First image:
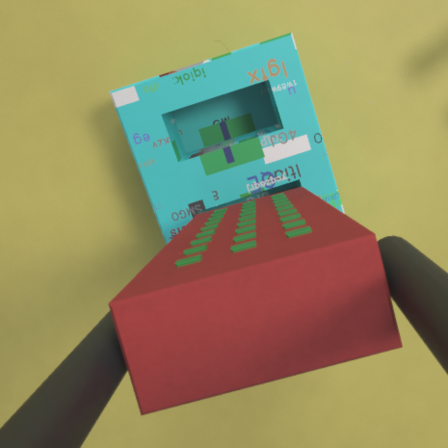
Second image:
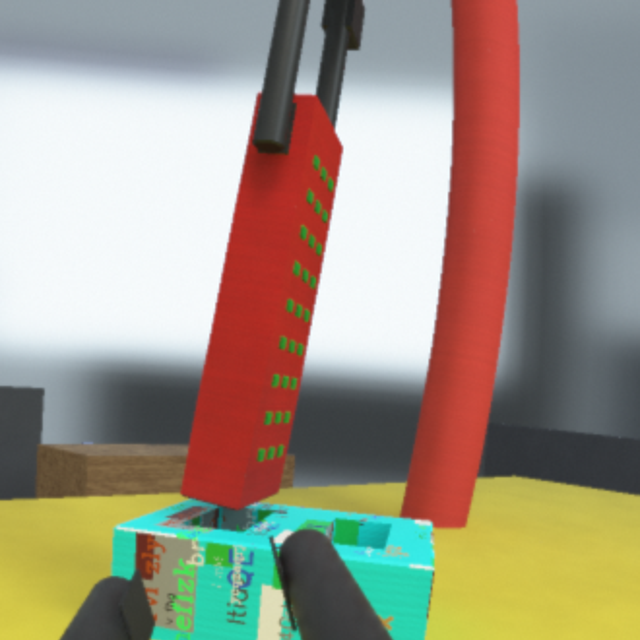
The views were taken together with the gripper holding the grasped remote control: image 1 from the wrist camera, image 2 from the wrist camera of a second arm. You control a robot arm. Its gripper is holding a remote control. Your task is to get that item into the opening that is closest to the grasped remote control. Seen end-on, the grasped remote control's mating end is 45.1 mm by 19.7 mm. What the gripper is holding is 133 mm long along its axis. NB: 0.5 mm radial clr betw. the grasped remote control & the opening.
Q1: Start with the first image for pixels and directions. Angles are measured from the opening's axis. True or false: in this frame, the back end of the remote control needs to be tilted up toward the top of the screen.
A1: False

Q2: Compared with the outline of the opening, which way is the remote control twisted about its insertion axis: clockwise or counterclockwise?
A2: It's twisted clockwise.

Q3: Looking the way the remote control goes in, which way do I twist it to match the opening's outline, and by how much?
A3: Counterclockwise, 3.2°

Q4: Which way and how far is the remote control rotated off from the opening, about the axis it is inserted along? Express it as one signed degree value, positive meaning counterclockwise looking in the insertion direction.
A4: -3.2°

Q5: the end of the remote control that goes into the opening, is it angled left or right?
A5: right

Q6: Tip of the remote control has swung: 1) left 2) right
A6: 2

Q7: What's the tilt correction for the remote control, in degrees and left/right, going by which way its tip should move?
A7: 1.5° left
